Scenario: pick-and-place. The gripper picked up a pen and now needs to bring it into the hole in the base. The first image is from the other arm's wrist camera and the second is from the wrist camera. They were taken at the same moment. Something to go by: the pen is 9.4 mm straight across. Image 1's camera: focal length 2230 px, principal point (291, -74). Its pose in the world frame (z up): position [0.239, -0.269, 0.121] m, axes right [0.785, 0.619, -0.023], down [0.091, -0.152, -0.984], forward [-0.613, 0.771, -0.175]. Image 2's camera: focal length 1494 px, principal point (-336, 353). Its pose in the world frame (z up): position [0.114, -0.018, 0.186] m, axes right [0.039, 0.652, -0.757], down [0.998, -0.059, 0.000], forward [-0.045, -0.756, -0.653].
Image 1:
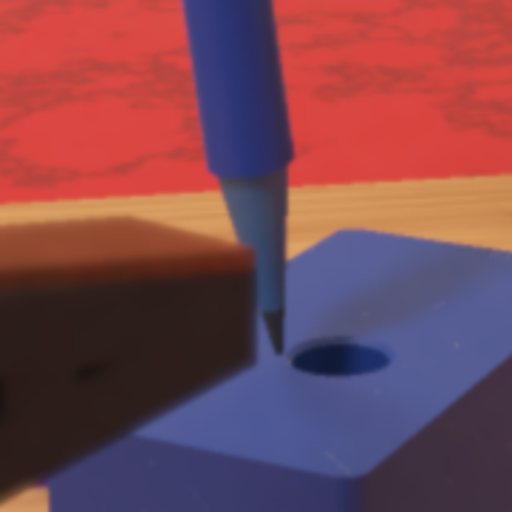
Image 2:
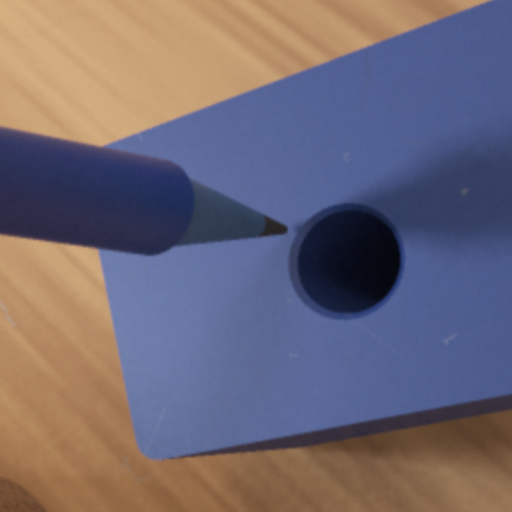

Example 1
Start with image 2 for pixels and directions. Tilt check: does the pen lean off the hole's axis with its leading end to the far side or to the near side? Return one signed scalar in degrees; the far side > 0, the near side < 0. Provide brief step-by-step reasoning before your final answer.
If it were straight, the pen would be seen about 27° from end-on
It's seen about 34° from end-on
Its back end leans 34 - 27 = 7° to the far side, so its leading end points to the near side
Answer: -7
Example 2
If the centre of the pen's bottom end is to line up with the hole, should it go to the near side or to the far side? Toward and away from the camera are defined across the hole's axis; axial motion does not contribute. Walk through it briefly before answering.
Image 2: leading end at (283, 229), hole at (344, 261)
Image 1: leading end at (279, 353), hole at (340, 355)
Let g be the gap along the axis, d the offset away from image 2's camera, and s the offset downward in image 2
s ≈ -2.6 mm
In image 2 it looks 6.2 mm out along the axis: 0.42 g + 0.91 d + 0.02 s = 6.2
In image 1 it looks 0.3 mm out along the axis: 0.93 g - 0.23 d - 0.27 s = 0.3
Solving: g = 1.1 mm, d = 6.3 mm
Answer: near side
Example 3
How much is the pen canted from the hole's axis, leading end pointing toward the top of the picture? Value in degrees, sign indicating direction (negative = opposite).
-2
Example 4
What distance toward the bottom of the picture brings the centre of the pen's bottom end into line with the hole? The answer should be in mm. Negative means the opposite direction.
2.6
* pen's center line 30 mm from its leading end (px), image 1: (239, 85)
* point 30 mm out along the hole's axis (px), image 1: (335, 83)
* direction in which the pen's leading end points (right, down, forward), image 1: [0.14, 0.97, 0.22]
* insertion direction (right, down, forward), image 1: [0.02, 0.98, 0.18]
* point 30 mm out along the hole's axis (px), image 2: (190, 248)
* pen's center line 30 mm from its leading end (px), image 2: (95, 197)
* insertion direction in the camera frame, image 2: [0.76, 0.00, 0.65]
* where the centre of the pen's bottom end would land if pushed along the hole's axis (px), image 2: (289, 230)
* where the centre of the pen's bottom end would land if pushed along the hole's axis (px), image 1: (279, 364)
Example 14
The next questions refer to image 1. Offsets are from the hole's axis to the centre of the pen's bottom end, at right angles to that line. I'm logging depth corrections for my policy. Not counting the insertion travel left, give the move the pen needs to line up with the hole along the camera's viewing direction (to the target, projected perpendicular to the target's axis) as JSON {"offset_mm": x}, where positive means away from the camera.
{"offset_mm": 2.0}
